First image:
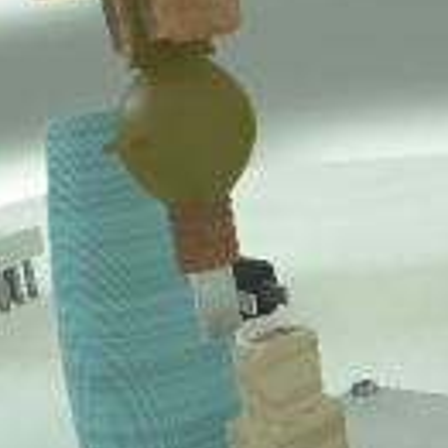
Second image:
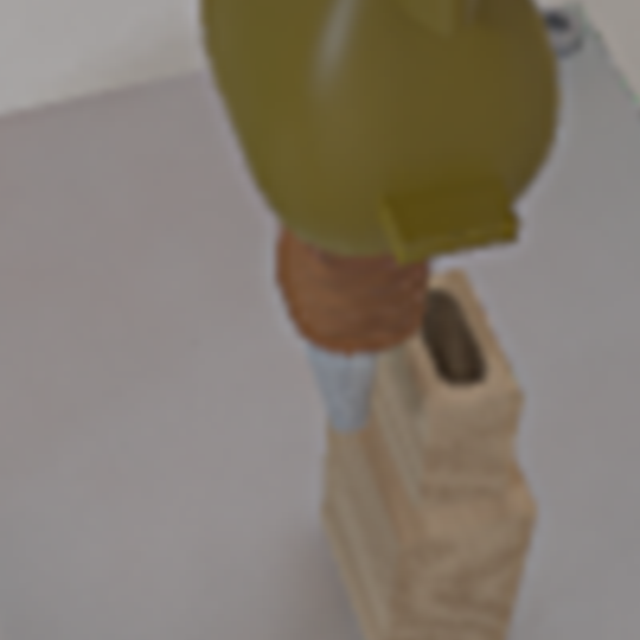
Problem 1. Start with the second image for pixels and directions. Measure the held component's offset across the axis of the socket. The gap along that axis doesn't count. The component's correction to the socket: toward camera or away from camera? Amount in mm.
Away from camera, 6 mm.
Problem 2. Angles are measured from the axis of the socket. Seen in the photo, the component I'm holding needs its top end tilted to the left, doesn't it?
Yes
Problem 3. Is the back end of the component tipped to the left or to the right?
right
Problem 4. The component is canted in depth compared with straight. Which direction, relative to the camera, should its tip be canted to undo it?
Toward the camera
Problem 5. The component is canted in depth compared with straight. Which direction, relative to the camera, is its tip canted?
Away from the camera
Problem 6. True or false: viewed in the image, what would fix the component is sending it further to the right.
True
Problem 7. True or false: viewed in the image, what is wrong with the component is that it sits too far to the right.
False
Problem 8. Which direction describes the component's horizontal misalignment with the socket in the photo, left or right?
Left
